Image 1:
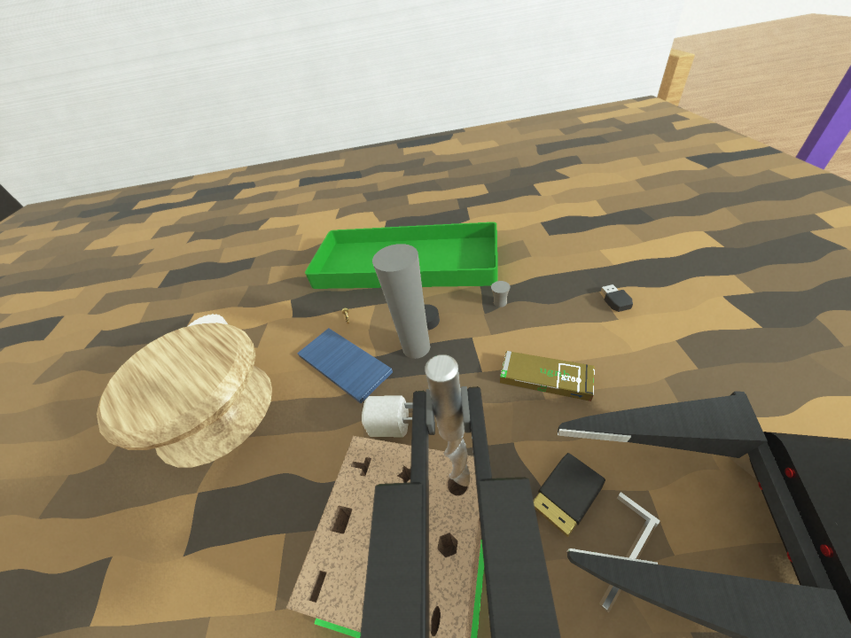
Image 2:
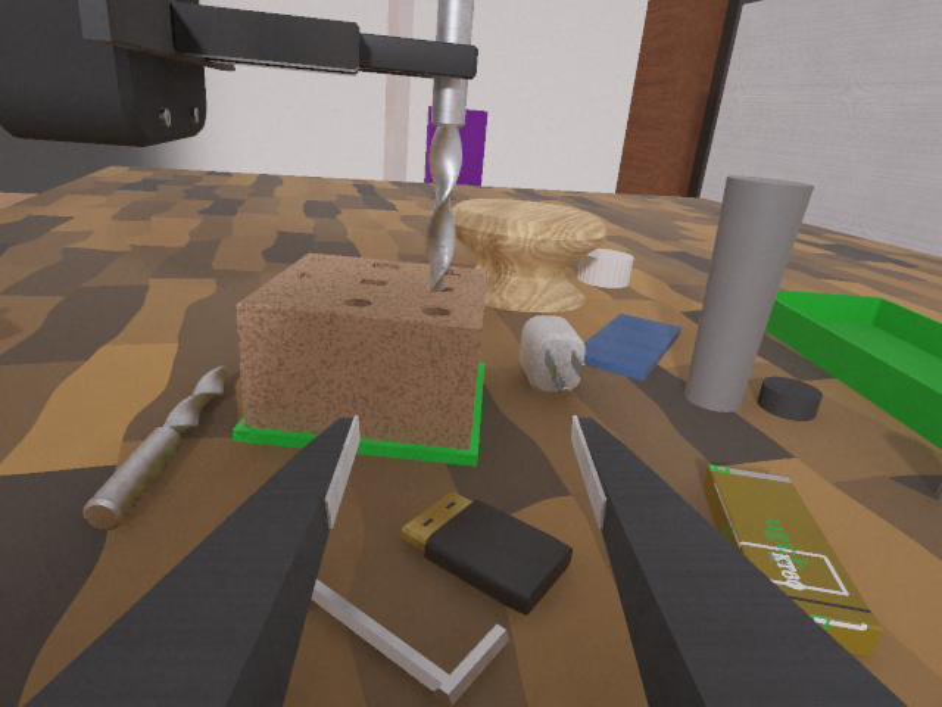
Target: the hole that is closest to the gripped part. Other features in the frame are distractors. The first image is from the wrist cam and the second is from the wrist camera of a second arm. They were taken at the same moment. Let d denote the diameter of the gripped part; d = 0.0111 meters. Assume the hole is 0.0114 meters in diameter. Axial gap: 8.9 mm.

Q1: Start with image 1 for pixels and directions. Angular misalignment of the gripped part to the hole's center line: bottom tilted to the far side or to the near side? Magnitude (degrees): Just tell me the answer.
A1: 0°

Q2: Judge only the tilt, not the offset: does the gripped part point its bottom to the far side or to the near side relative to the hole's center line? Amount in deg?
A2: 0°

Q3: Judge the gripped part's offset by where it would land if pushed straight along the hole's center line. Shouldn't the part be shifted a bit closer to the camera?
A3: No

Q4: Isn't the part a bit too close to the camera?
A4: Yes

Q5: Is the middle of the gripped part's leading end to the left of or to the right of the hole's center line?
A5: right

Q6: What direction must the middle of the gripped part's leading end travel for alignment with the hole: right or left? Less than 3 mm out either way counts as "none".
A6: none
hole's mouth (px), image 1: (457, 484)
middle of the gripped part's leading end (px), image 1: (460, 479)
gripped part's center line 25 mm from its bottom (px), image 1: (456, 459)
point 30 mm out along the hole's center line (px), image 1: (453, 462)
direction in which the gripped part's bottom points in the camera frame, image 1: [0.13, 0.70, 0.70]
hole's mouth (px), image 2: (436, 310)
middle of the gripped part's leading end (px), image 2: (436, 288)
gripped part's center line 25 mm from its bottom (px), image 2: (441, 219)
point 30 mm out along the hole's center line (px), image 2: (441, 229)
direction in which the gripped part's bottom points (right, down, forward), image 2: [-0.08, 0.92, 0.38]
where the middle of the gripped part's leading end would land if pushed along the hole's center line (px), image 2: (435, 312)
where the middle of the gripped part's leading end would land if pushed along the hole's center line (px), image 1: (461, 485)

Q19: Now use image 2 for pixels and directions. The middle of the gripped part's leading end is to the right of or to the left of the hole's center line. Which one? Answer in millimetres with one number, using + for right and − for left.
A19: 0
